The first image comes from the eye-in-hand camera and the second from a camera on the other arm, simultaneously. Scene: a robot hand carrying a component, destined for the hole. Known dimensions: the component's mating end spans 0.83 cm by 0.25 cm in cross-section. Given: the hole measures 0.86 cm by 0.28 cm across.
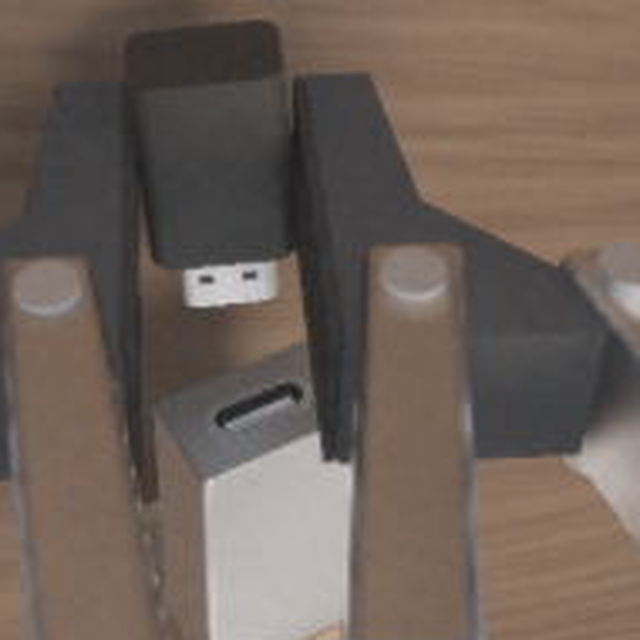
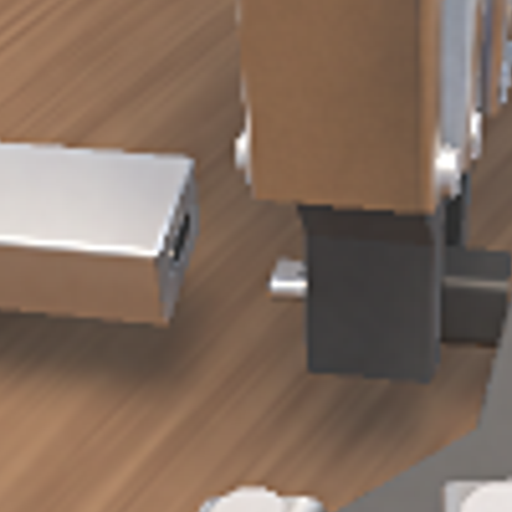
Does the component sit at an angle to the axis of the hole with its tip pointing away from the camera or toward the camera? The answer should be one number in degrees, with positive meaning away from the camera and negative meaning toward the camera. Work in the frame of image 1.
-1
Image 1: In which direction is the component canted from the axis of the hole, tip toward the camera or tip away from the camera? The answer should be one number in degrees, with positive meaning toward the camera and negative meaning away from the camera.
1
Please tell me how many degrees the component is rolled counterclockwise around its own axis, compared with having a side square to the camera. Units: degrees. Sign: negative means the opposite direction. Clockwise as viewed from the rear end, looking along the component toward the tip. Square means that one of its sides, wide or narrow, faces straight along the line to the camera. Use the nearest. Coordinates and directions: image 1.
-1
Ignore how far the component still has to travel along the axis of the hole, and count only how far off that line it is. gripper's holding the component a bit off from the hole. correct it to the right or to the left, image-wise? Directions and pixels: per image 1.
to the right
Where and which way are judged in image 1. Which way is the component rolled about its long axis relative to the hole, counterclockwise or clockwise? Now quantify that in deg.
clockwise, 25 degrees
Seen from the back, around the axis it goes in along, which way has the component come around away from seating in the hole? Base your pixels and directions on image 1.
Clockwise
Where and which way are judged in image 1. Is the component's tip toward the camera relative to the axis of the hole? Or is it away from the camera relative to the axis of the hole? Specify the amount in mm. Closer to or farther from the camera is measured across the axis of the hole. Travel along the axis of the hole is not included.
away, 4 mm
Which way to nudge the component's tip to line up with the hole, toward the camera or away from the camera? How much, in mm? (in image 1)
toward, 4 mm
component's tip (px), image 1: (230, 295)
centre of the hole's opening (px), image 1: (259, 406)
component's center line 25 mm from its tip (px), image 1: (204, 62)
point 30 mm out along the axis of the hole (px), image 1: (258, 148)
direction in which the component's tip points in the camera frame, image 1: [0.08, 0.80, 0.59]
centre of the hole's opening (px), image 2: (180, 240)
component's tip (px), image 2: (273, 278)
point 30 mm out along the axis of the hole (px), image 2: (454, 265)
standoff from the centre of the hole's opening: 10 mm
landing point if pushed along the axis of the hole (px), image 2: (185, 270)
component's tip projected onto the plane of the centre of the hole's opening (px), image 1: (232, 373)
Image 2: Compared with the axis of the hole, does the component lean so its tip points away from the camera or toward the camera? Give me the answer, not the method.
toward
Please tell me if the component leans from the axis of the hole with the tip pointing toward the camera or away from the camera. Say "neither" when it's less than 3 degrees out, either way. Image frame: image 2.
toward
